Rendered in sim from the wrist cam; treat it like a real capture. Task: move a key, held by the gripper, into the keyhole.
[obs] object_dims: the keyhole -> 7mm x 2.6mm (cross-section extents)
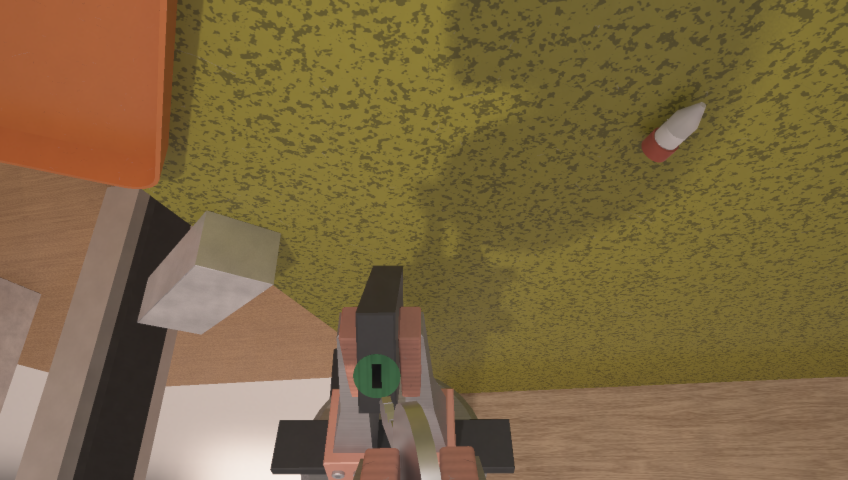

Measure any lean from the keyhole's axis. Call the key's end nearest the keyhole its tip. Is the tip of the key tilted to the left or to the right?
The tip is tilted to the left.
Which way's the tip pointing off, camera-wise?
Away from the camera.
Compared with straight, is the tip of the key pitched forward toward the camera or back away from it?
The tip is pitched back away from the camera.
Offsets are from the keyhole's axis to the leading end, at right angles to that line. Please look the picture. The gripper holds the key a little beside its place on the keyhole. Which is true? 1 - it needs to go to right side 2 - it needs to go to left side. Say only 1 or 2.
2
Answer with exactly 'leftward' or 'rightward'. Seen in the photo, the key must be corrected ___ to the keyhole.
leftward
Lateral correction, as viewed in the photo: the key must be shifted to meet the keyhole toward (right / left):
Left
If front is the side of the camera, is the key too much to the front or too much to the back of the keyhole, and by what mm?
Too much to the front, 0.9 mm.
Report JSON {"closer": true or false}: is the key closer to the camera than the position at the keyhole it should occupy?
{"closer": true}
